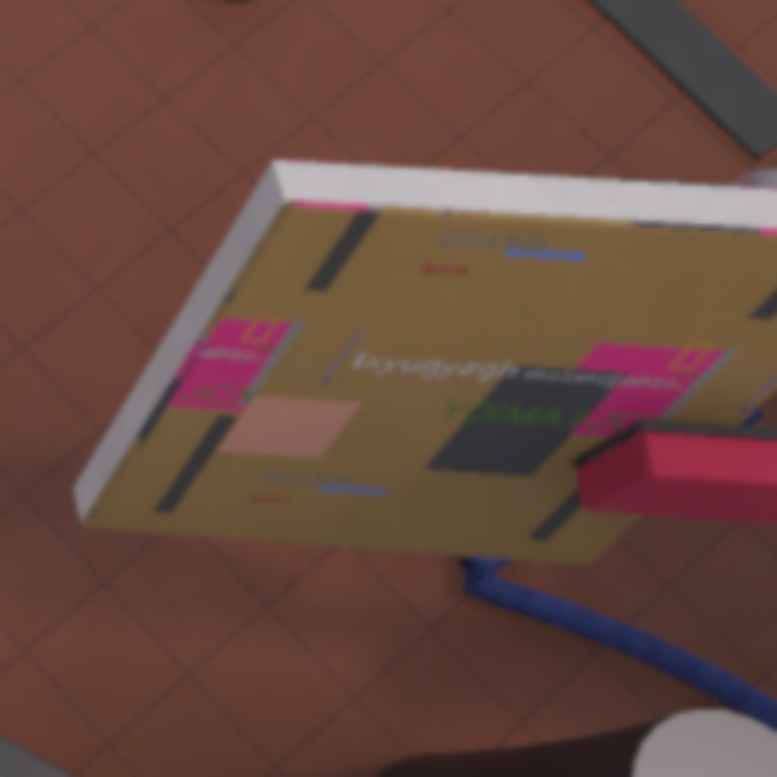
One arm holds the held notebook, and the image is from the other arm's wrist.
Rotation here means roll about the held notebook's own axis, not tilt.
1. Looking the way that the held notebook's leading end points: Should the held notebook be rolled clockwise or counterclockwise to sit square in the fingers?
counterclockwise
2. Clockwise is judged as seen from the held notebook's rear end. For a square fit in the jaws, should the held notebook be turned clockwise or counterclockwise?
counterclockwise
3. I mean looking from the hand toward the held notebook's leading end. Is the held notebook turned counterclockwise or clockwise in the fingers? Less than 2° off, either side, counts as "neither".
clockwise
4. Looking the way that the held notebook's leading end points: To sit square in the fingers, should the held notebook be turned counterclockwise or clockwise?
counterclockwise
